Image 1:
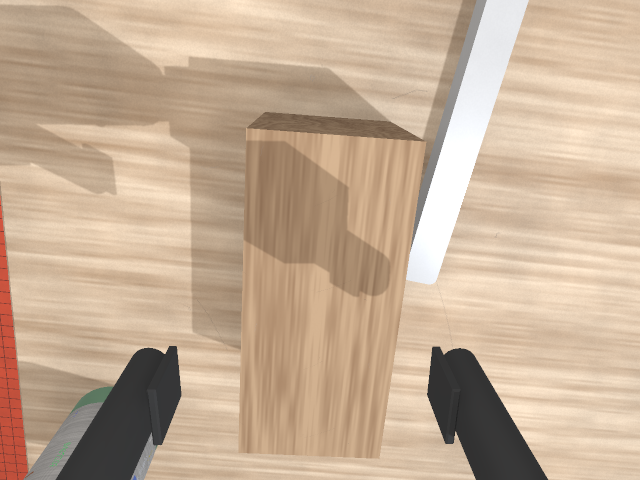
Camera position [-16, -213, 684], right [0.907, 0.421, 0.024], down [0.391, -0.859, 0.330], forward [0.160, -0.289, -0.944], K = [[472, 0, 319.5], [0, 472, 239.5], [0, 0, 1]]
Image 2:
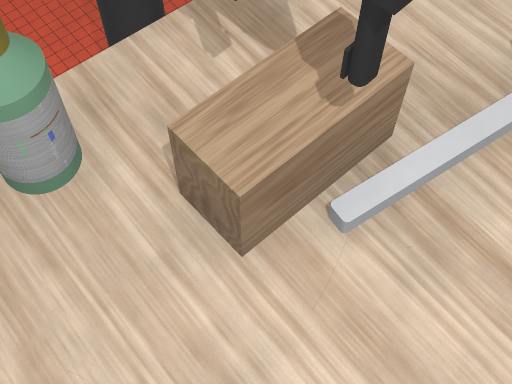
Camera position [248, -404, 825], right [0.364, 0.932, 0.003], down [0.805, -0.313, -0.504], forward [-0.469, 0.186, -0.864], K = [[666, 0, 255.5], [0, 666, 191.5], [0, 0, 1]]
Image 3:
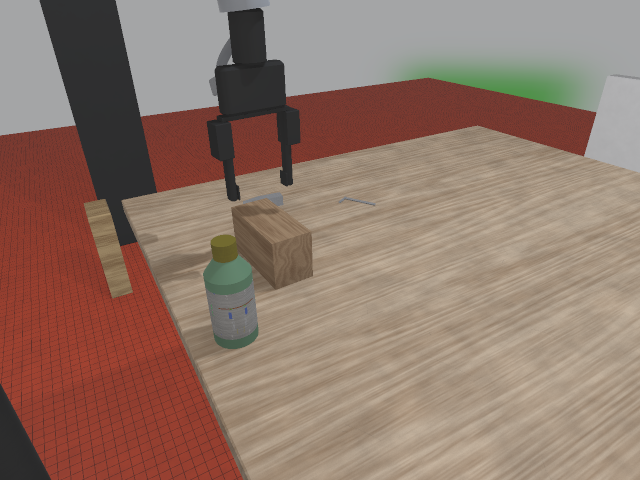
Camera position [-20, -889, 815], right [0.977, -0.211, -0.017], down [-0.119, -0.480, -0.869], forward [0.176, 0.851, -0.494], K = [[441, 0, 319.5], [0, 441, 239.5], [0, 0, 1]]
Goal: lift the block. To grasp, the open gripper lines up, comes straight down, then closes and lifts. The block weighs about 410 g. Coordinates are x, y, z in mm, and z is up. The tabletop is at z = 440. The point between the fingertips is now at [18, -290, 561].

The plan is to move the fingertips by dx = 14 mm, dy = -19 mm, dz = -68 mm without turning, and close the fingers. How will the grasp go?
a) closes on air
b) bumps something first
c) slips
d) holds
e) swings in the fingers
d
